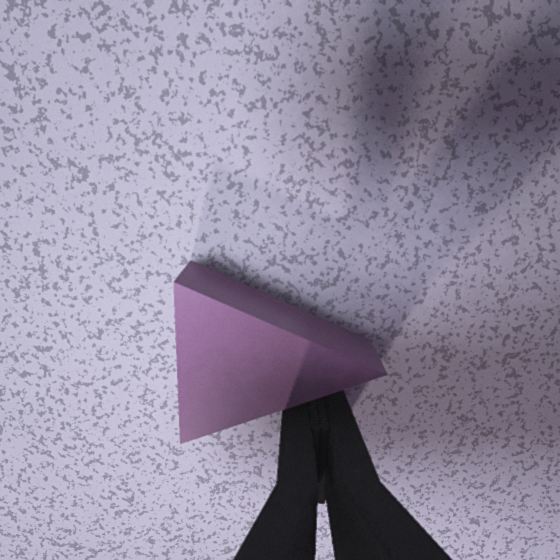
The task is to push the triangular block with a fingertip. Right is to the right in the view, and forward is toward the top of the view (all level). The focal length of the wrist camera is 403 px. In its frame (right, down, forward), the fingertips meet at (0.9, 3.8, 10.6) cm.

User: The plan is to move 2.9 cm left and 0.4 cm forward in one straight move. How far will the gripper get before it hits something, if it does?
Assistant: About 0.4 cm

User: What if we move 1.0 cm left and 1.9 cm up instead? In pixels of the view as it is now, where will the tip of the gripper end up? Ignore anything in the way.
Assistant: (276, 479)
